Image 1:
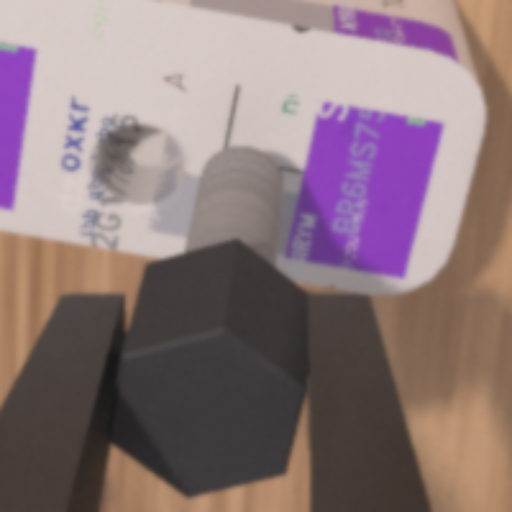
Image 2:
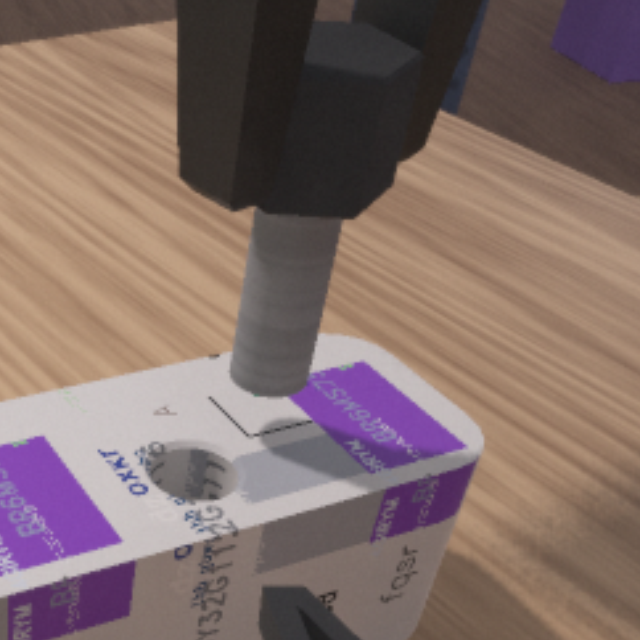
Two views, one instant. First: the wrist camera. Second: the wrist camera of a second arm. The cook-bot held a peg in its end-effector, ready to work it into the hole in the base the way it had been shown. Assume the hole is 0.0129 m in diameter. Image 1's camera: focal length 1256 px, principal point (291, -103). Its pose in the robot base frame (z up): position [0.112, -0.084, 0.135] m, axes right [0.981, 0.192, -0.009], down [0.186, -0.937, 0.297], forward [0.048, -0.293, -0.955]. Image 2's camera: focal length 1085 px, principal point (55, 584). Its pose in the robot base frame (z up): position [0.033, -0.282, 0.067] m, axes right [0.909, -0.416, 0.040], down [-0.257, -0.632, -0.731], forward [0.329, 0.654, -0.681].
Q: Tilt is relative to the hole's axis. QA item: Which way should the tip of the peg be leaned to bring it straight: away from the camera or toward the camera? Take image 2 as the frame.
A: The tip should be leaned 2° toward the camera.
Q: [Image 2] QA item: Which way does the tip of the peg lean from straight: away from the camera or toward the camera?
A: The tip leans 2° away from the camera.
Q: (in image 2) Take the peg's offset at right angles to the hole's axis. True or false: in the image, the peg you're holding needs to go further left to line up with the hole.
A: True
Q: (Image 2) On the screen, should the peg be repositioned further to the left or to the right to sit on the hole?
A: It should be repositioned further to the left.
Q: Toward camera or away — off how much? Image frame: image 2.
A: 13.4 mm away from the camera.
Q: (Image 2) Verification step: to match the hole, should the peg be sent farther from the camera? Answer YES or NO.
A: NO
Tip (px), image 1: (242, 182)
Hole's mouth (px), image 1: (139, 168)
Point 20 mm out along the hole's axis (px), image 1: (119, 246)
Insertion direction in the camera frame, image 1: [0.01, -0.30, 0.95]
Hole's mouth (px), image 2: (195, 469)
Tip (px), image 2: (268, 374)
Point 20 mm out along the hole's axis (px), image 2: (214, 347)
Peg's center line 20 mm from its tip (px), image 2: (292, 248)
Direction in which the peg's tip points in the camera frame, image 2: [-0.02, 0.71, 0.71]
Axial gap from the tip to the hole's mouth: 9.1 mm
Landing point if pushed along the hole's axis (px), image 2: (258, 426)
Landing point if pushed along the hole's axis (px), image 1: (245, 150)
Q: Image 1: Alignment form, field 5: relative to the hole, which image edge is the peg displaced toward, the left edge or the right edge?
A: Right edge
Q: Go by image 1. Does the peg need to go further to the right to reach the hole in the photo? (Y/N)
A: N
